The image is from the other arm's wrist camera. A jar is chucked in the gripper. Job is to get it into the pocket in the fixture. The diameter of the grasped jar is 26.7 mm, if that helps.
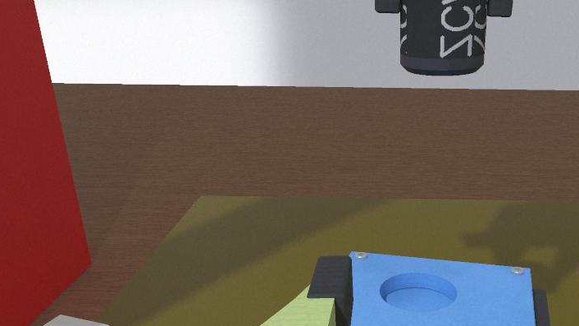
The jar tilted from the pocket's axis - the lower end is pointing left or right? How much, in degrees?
right, 1°

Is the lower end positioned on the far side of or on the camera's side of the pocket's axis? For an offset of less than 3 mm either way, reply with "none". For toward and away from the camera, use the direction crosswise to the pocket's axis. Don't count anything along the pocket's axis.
none

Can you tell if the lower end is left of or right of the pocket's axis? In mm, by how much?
right, 5 mm

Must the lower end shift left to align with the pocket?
yes

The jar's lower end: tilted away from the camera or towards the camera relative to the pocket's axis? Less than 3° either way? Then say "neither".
neither
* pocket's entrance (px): [418, 291]
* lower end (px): [441, 69]
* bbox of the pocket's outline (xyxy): [379, 272, 457, 311]
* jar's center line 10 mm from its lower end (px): [442, 37]
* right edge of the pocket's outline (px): [457, 293]
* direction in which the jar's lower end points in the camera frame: [0.01, 0.91, 0.42]
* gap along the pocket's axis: 82 mm
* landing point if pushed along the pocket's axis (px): [430, 290]
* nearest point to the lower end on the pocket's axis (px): [427, 69]
